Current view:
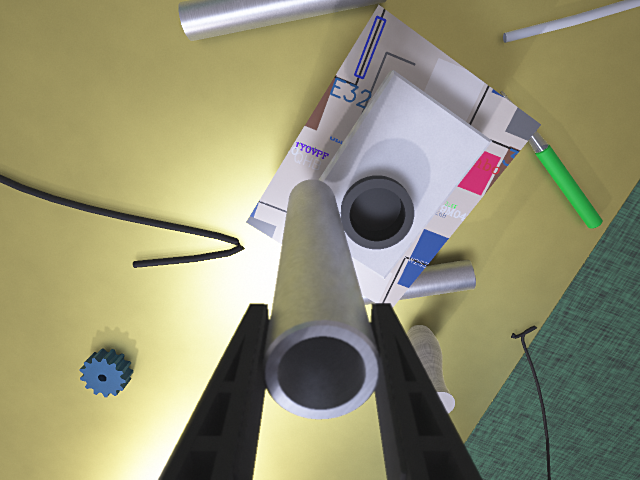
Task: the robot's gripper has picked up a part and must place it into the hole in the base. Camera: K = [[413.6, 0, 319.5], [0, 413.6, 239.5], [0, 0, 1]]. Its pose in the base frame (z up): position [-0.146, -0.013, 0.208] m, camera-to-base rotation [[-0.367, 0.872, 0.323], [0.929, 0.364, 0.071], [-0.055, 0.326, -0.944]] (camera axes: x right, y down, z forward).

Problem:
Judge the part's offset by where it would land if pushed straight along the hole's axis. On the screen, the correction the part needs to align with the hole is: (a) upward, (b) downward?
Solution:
(b) downward
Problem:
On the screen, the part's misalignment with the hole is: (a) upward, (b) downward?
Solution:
(a) upward
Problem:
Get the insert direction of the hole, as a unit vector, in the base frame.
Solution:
[0.00, 0.00, -1.00]
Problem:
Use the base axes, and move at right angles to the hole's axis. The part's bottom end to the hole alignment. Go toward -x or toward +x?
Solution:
-x
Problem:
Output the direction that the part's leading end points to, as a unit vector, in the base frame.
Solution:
[0.02, -0.09, -1.00]
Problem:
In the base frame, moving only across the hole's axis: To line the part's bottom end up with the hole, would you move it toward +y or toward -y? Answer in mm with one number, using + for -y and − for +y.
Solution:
-34
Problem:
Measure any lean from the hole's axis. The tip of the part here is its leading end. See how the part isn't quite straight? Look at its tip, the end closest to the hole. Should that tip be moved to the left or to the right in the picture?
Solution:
Right
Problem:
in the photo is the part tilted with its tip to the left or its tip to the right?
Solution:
left
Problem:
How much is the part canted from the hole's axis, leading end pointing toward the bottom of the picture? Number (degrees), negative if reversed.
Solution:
-1
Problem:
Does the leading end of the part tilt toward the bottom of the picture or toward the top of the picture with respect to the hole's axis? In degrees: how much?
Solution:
1° up
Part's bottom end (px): [312, 202]
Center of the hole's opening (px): [377, 215]
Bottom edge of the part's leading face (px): [312, 225]
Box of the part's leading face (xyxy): [288, 179, 335, 225]
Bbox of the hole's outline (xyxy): [349, 187, 405, 241]
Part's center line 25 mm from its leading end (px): [312, 216]
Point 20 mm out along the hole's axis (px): [380, 226]
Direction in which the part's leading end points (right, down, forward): [-0.03, -0.34, 0.94]
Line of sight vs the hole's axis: 16°
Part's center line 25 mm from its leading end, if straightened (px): [308, 215]
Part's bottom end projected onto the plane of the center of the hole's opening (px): [312, 202]
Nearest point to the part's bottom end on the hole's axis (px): [377, 215]
